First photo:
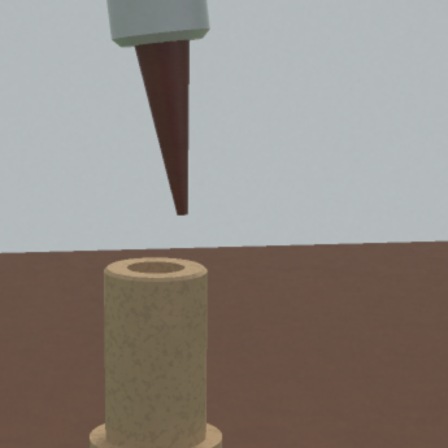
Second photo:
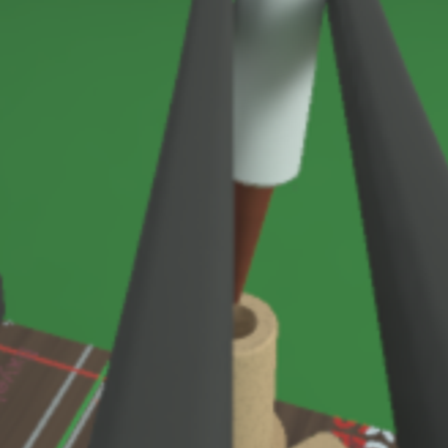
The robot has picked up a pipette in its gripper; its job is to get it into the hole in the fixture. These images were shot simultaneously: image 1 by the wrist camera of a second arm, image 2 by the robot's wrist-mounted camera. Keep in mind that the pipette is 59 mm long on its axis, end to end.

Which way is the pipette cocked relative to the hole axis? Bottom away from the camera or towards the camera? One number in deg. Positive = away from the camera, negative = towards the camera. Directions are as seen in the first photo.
-5
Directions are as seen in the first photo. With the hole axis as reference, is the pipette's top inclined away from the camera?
Yes
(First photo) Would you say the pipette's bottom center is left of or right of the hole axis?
Right
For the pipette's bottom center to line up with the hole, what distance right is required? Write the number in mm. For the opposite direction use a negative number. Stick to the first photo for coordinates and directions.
-3.2
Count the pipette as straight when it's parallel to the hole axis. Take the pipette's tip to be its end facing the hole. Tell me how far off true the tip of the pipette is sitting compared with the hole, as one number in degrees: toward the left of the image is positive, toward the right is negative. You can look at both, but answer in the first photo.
-7°
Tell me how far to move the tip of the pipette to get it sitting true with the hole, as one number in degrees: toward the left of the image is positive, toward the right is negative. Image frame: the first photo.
7°
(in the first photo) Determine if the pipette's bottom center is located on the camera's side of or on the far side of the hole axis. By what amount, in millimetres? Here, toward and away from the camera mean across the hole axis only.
0.6 mm to the far side
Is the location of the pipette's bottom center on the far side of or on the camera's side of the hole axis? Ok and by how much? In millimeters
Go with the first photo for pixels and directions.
0.6 mm to the far side
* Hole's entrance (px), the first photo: x=155, y=267
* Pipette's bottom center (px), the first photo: x=182, y=215
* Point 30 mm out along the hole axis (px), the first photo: x=155, y=13
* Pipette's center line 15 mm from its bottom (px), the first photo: x=167, y=89
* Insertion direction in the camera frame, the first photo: [-0.02, 0.97, 0.26]
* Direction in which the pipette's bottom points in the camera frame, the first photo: [0.11, 0.98, 0.18]
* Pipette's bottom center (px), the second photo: x=234, y=301
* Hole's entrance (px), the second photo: x=233, y=321
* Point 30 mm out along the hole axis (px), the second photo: x=238, y=139
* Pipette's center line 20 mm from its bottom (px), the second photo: x=254, y=170
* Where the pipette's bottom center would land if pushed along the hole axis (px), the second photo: x=233, y=338
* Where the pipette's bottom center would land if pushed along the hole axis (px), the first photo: x=182, y=266
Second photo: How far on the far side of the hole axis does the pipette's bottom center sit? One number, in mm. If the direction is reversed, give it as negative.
-3.3
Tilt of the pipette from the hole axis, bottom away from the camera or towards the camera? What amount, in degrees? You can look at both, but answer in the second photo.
6° towards
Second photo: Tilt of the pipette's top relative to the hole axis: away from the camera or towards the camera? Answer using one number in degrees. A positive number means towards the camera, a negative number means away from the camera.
-6
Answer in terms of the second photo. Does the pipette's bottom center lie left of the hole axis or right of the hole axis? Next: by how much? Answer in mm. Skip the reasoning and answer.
0.1 mm right
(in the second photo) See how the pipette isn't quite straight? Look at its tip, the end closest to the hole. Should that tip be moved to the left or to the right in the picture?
Right
